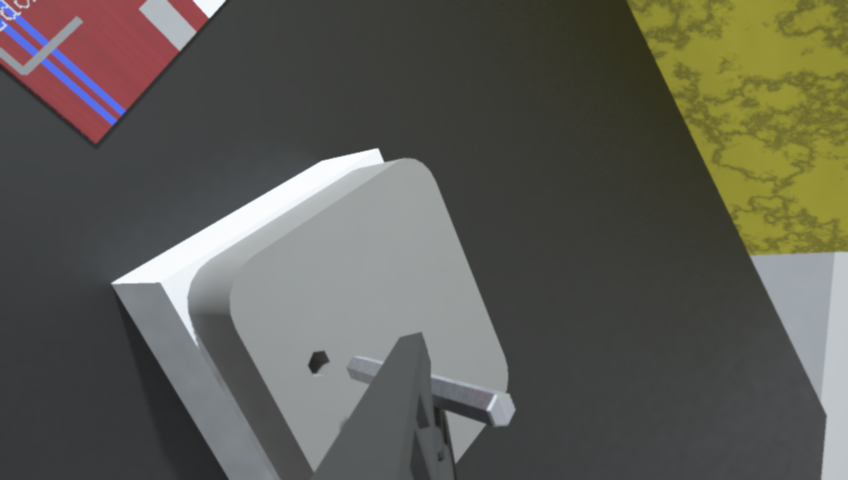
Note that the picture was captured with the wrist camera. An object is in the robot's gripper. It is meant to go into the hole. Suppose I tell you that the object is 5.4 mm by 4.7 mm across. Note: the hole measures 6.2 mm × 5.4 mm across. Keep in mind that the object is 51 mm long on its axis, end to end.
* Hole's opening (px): (319, 363)
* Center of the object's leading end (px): (357, 367)
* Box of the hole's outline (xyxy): [308, 350, 329, 376]
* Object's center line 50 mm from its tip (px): (497, 408)
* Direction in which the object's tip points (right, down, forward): [-0.51, 0.05, 0.86]
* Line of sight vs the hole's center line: 38°
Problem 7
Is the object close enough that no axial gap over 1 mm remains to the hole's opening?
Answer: No
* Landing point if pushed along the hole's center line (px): (332, 364)
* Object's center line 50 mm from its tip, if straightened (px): (559, 391)
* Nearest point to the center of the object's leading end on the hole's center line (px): (344, 366)
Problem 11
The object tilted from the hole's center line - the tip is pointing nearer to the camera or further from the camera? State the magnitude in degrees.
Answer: Further, 16°
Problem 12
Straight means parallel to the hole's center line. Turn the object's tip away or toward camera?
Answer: toward
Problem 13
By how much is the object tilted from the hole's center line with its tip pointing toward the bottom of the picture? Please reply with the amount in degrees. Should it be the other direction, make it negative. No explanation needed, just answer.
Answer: -4
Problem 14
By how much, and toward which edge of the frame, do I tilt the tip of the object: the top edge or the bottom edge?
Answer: 4° toward the bottom edge
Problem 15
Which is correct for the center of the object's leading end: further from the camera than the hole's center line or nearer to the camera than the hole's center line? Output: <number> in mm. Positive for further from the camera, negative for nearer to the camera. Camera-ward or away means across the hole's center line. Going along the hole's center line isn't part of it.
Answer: 3.7
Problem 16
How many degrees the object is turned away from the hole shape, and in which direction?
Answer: 6° clockwise
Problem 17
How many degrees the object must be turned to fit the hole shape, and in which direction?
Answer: 6° counterclockwise
